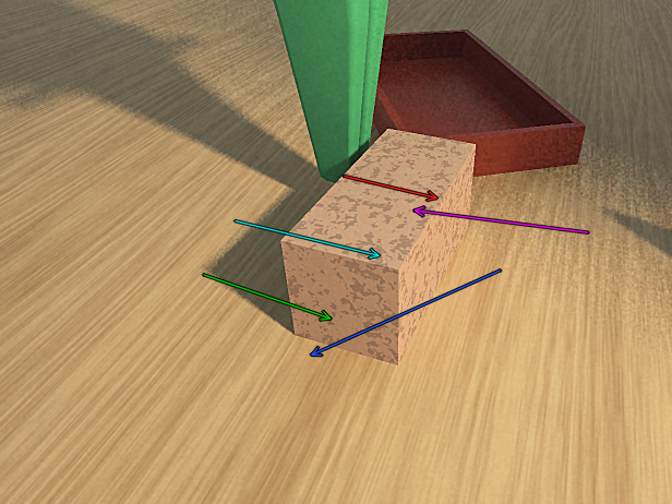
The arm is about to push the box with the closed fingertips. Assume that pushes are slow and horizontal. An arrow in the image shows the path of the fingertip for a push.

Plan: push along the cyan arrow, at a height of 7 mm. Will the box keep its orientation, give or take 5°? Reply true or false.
true
